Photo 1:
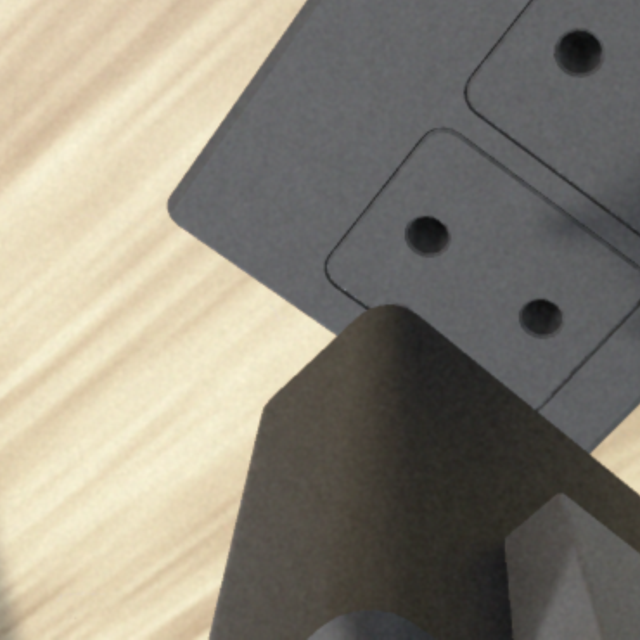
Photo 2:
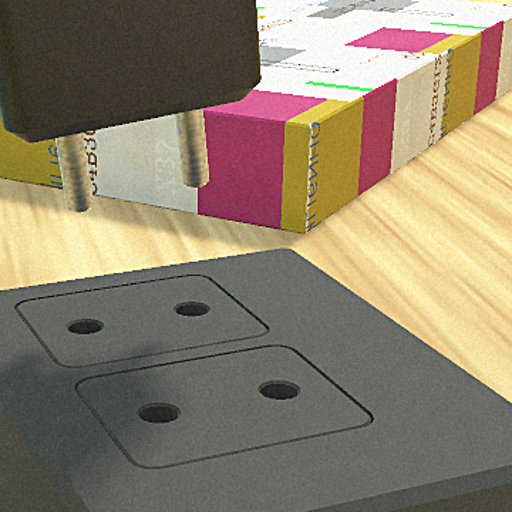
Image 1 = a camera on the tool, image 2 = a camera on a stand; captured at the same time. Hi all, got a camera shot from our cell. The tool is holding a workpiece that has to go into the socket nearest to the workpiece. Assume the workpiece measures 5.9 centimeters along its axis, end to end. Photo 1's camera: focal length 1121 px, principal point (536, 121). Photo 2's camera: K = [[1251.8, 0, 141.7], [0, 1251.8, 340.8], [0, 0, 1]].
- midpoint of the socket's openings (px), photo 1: (485, 277)
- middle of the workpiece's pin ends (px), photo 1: (457, 366)
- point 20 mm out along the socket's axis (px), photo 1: (459, 361)
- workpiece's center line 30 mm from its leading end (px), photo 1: (464, 553)
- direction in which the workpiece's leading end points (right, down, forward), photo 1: [-0.09, -0.36, 0.93]
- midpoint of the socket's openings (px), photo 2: (139, 317)
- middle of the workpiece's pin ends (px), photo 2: (138, 195)
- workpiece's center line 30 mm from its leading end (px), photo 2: (115, 12)
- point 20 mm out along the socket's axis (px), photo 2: (137, 202)
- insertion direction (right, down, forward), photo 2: [0.01, 0.91, 0.42]
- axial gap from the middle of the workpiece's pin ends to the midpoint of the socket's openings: 21.2 mm
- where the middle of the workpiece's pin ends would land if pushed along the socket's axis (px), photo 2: (140, 317)
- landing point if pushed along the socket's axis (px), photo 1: (484, 277)

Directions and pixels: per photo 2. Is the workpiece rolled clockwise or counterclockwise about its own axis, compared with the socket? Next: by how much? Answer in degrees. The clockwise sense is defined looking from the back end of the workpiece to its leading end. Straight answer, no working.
clockwise, 9°

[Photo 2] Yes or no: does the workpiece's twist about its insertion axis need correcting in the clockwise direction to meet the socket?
No

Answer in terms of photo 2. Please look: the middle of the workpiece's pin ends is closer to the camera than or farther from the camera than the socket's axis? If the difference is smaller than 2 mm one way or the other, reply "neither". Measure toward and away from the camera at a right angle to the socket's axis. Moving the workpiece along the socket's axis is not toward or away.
neither

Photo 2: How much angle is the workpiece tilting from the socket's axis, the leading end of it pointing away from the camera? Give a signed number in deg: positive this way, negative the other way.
9
